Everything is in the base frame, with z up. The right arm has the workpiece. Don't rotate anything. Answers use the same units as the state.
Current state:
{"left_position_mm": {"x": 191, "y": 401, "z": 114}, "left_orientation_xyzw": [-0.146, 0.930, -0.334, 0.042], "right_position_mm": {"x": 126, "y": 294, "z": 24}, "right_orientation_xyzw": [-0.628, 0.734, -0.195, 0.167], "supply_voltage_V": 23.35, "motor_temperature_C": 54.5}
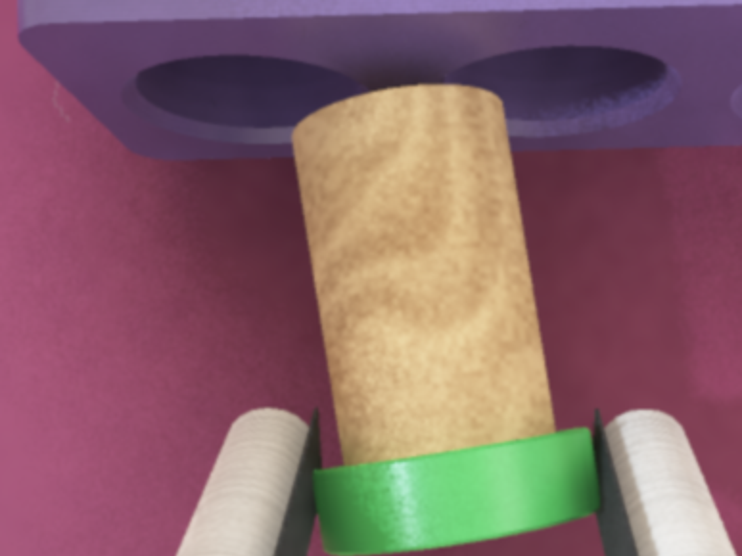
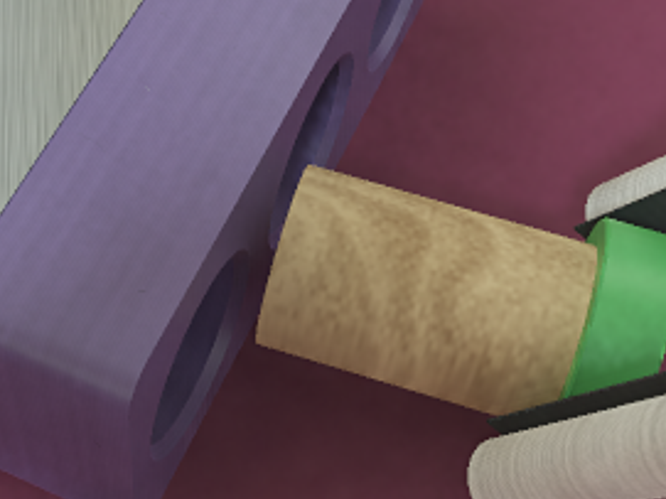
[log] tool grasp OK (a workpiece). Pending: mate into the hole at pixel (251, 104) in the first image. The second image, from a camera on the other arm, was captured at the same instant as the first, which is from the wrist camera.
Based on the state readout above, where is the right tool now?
{"x": 126, "y": 294, "z": 24}

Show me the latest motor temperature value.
54.5 C
